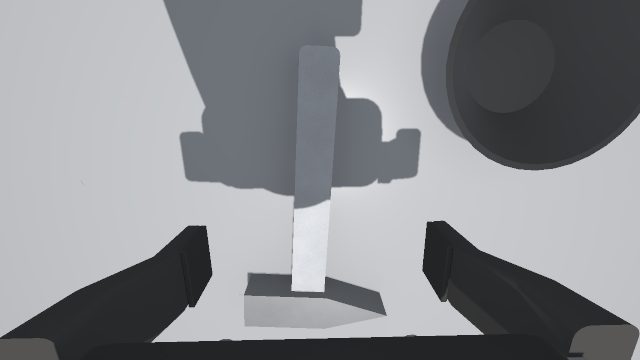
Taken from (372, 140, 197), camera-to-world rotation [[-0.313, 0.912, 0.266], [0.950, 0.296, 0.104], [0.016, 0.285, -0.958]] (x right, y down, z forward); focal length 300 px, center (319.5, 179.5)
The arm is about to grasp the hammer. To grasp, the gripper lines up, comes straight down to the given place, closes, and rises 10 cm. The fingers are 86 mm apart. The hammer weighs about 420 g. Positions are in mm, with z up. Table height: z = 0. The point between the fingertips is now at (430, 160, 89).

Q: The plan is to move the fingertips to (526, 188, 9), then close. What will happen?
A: A finger hits the hammer on the way in.

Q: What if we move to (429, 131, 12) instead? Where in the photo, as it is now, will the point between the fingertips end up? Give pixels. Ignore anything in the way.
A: (274, 174)

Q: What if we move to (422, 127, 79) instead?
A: (247, 198)

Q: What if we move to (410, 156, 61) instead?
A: (322, 180)
